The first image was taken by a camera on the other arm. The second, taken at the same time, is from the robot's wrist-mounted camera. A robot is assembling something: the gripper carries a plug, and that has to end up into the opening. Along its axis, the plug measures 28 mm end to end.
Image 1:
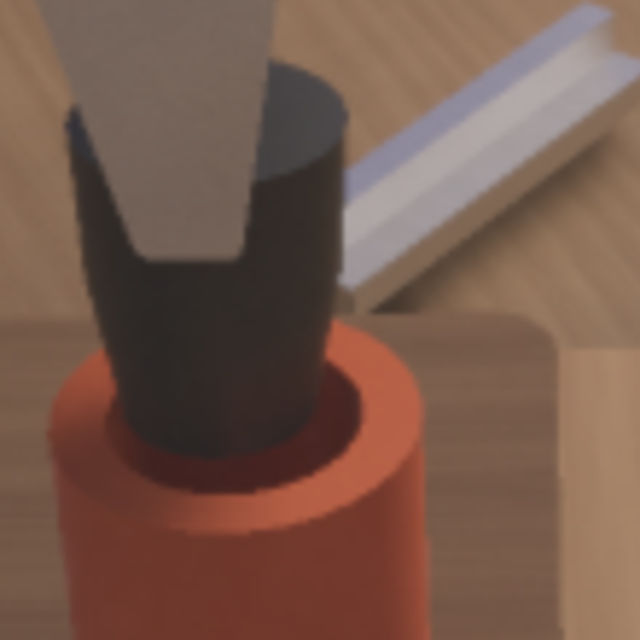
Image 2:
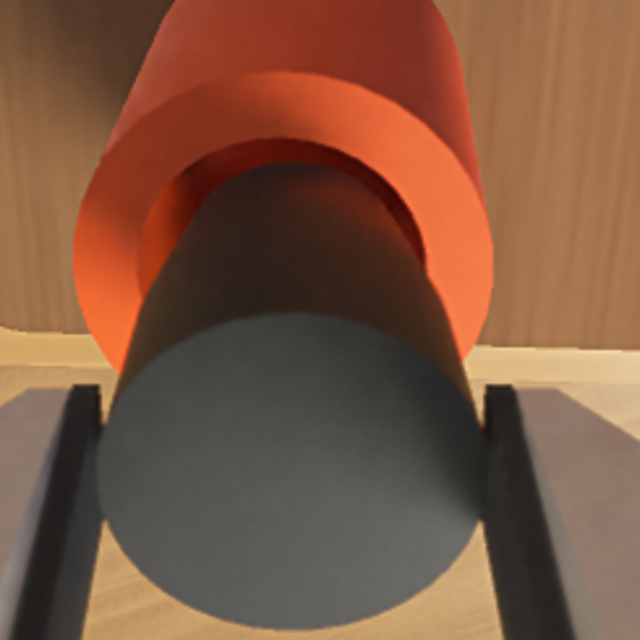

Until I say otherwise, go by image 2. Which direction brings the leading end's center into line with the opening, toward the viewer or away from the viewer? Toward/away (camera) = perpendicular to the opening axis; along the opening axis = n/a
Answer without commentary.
away
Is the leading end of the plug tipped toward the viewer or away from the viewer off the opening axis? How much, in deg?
1° toward
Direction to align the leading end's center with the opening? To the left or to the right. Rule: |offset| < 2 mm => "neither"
neither
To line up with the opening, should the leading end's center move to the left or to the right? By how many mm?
0.7 mm left
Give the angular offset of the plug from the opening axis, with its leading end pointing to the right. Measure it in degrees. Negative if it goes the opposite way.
-3
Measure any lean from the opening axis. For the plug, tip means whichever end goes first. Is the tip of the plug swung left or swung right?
It's swung left.
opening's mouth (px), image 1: (234, 415)
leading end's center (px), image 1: (219, 403)
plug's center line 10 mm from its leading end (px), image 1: (214, 305)
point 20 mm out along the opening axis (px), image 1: (219, 221)
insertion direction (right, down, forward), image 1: [0.06, 0.80, 0.59]
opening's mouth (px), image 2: (281, 275)
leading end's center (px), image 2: (292, 263)
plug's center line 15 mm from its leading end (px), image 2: (292, 367)
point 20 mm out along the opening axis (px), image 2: (263, 413)
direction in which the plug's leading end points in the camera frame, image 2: [0.00, -0.53, 0.85]
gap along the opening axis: 0.6 mm
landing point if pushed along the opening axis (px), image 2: (293, 260)
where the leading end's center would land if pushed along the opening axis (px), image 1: (219, 409)
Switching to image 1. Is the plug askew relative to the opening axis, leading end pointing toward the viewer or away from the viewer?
toward
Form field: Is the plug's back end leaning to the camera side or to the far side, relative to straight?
The back end leans 3° to the far side.
